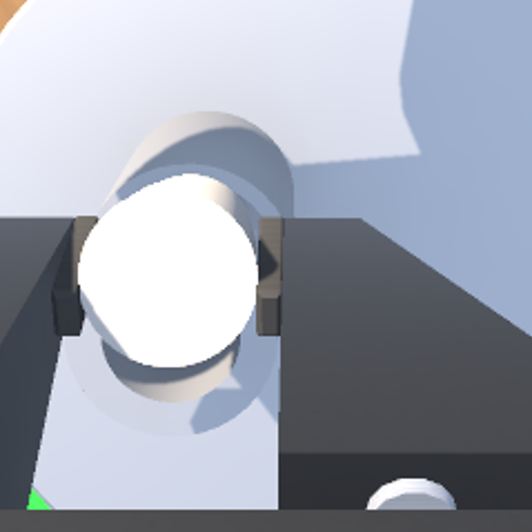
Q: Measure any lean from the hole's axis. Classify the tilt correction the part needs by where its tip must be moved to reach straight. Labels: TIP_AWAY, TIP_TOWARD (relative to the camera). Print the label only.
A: TIP_TOWARD
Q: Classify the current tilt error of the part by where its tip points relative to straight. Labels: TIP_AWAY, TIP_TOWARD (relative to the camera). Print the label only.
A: TIP_AWAY
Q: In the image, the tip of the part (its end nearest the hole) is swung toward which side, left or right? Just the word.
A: right
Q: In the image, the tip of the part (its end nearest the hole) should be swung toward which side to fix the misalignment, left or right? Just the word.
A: left
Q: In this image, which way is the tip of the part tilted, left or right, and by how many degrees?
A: Right, 2 degrees
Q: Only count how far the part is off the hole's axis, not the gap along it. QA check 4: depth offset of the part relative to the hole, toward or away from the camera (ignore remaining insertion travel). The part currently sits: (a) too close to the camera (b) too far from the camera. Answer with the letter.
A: a
